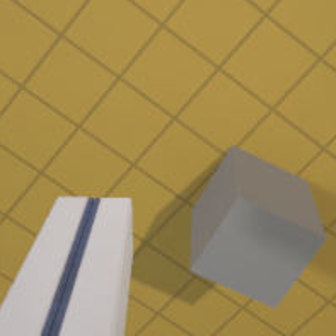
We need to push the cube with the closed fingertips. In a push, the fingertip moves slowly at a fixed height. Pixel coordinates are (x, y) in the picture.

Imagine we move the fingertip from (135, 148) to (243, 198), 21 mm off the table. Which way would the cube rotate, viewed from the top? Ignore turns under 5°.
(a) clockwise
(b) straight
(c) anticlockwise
a
